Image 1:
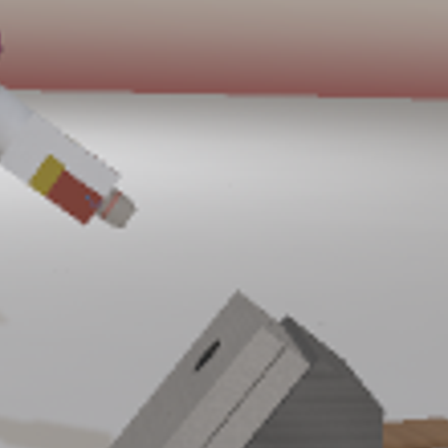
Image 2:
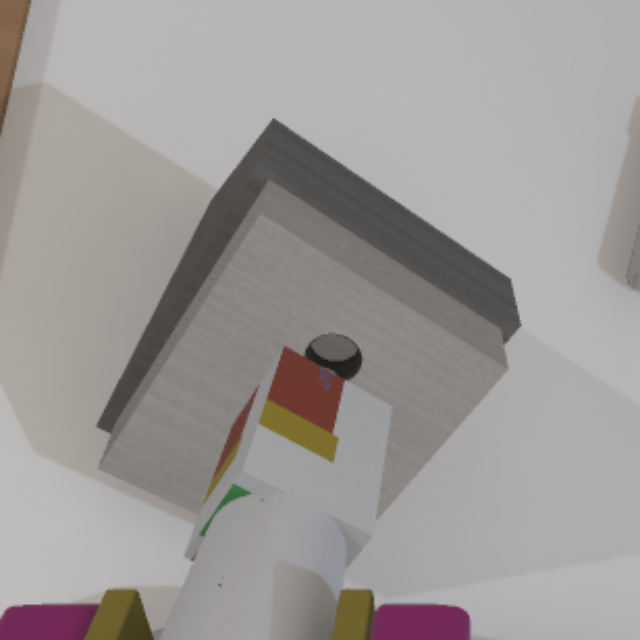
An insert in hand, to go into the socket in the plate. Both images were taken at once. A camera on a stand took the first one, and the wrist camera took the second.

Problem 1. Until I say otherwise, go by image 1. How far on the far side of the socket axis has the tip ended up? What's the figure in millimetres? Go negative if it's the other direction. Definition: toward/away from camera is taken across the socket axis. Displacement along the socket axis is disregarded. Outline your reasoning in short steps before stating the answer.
Image 1: tip at [129, 218], socket at [207, 356]
Image 2: tip at [320, 384], socket at [333, 359]
Let g be the gap along the axis, d the offset away from image 1's camera, and s the offset downward in image 1
s ≈ -11.0 mm
In image 1 it looks 26.5 mm out along the axis: 0.98 g + 0.2 d = 26.5
In image 2 it looks -1.1 mm across the axis (right is positive): -0.92 d - 0.39 s = -1.1
Solving: g = 25.8 mm, d = 5.9 mm
=> 5.9

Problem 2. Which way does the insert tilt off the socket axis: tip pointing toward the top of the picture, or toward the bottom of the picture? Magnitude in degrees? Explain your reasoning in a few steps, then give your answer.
Tip at [129, 218]
20 mm back along its center line: [38, 153]
If it were straight, that would be at [41, 149]
The difference has a component of 4.8 px toward the bottom of the picture
At about 5.57 px/mm, that's 4.8 / 5.57 = 0.9 mm
Its rear end leans asin(0.9 / 20) = 3° that way, so its tip points toward the top of the picture
=> 3 deg up

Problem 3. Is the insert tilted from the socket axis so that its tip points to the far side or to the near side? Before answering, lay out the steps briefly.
If it were straight, the insert would be seen about 83° from end-on
It's seen about 87° from end-on
Its rear end leans 87 - 83 = 4° to the far side, so its tip points to the near side
=> Near side

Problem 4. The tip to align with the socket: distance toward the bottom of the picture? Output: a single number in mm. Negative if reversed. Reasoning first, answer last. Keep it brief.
Tip at [129, 218], socket at [207, 356]
Gap along the axis ≈ 25.9 mm
Pushed straight in, it lands at [239, 305]
Its miss has a component of 59.9 px toward the top of the picture
Scale that way ≈ 5.43 px/mm
Offset = 59.9 / 5.43 = 11.0 mm
=> 11.0
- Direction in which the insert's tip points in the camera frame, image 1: [0.80, 0.57, 0.19]
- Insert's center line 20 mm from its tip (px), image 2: [287, 509]
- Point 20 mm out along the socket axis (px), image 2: [326, 449]
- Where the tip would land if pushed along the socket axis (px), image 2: [331, 270]
